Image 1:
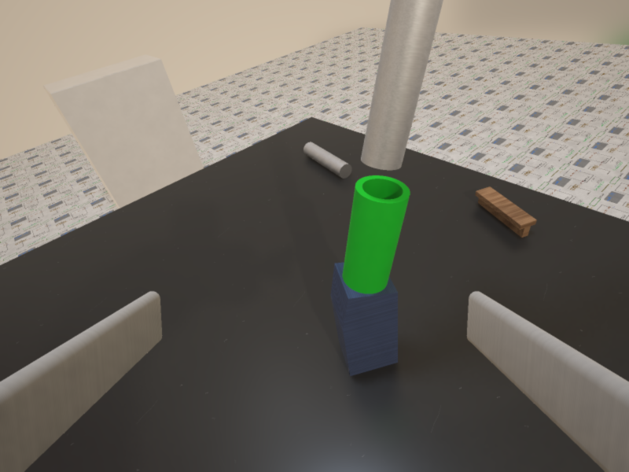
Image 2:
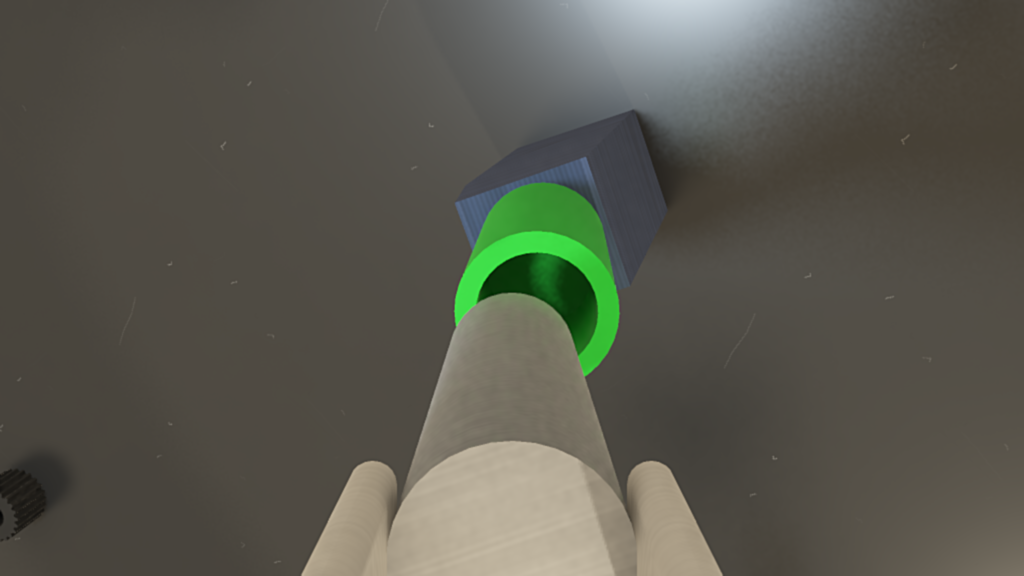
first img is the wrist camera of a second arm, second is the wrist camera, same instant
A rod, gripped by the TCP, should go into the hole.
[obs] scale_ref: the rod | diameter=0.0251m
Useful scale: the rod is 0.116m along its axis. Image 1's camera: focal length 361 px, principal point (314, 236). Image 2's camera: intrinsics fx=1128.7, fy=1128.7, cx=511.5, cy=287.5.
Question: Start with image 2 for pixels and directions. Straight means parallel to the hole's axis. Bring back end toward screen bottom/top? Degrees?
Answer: Toward screen bottom, 6°
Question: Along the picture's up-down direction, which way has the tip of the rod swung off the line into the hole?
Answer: Downward
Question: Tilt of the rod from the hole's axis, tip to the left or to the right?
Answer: left
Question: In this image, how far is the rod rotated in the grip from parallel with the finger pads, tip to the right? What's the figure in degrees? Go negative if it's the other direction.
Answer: 0
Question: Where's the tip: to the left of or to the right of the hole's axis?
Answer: left
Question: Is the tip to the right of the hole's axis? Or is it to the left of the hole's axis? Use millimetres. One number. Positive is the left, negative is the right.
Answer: +4.5
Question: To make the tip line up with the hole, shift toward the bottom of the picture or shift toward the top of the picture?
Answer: up
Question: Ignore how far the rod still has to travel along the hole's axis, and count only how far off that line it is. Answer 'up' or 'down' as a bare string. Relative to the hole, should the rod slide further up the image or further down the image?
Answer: up
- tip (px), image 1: (380, 162)
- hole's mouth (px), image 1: (382, 188)
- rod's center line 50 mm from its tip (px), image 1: (400, 74)
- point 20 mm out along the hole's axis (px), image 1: (388, 160)
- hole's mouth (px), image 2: (536, 312)
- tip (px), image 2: (511, 354)
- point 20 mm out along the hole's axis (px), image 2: (534, 336)
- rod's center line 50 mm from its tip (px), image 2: (511, 411)
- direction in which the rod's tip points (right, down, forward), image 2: [0.00, -0.12, 0.99]
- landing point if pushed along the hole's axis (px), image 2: (515, 329)
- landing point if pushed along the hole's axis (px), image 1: (375, 190)
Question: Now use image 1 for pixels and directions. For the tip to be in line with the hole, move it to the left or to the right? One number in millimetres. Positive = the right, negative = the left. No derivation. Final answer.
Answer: +4.1
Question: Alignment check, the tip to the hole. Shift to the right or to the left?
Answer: right
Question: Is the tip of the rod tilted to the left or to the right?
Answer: The tip is tilted to the left.
